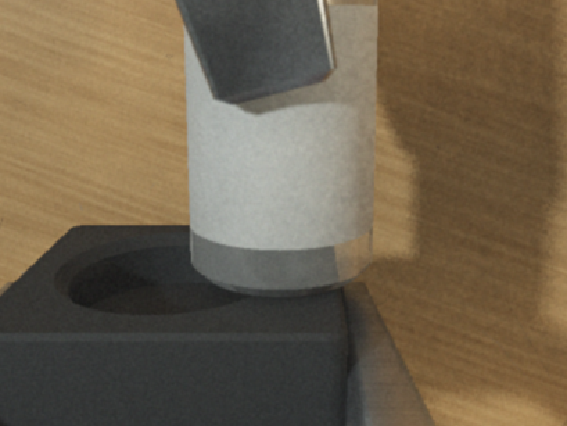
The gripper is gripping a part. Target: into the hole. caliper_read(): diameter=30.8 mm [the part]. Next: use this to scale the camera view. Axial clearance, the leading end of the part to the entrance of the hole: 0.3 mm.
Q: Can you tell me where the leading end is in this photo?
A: [282, 265]

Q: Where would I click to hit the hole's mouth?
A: [171, 267]

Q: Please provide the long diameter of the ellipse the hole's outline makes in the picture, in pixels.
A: 204

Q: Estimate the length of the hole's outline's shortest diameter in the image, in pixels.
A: 72

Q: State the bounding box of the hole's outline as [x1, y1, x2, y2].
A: [67, 235, 270, 308]

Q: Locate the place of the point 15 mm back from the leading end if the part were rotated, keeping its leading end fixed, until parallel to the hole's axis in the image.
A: [281, 180]

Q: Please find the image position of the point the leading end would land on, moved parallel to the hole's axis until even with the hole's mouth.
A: [282, 267]

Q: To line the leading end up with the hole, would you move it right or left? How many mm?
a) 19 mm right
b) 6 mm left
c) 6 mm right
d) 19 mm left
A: d

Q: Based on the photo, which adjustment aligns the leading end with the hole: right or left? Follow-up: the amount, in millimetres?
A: 19 mm left

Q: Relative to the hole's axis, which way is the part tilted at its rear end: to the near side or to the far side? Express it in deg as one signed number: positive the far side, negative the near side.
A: 0

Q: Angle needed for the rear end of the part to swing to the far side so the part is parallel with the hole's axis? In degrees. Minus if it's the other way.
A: 0

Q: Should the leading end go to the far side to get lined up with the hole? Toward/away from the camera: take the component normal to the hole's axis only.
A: Yes

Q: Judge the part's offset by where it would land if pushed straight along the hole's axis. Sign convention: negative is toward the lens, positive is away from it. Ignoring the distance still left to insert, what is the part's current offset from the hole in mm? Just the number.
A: -2
